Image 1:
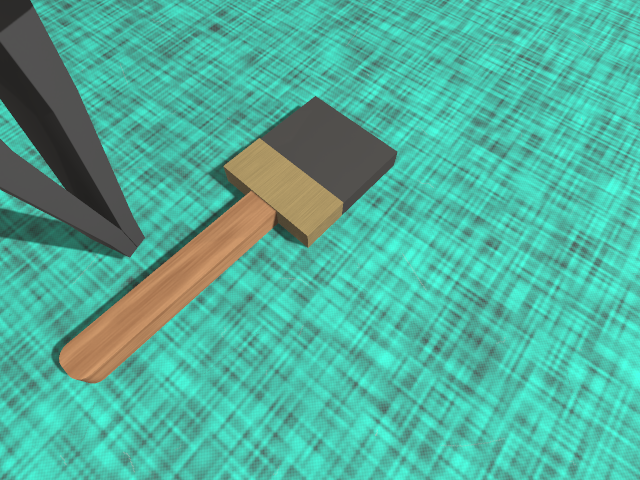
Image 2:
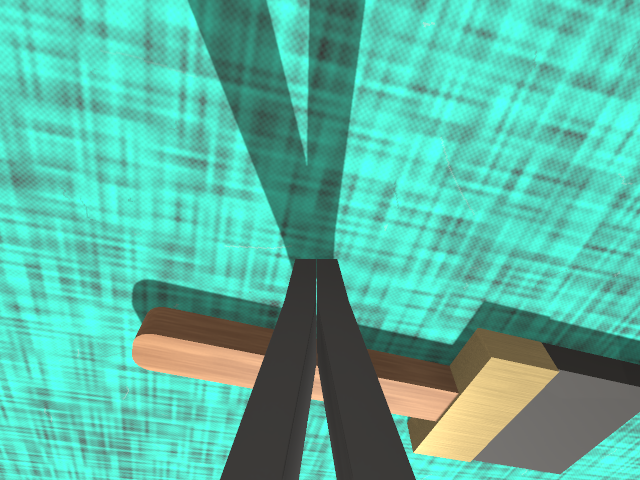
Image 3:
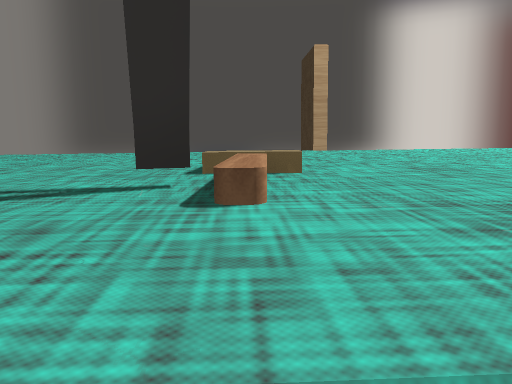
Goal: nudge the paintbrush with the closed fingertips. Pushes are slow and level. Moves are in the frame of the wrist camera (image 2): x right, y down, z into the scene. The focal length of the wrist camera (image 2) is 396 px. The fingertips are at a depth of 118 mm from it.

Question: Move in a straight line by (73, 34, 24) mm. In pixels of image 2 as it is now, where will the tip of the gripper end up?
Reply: (522, 376)

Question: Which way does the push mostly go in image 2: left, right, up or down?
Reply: right

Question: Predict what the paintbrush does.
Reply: It slides, and turns clockwise by about 10° (seen from above).

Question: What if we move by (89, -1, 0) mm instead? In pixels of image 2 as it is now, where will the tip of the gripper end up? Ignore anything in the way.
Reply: (617, 285)
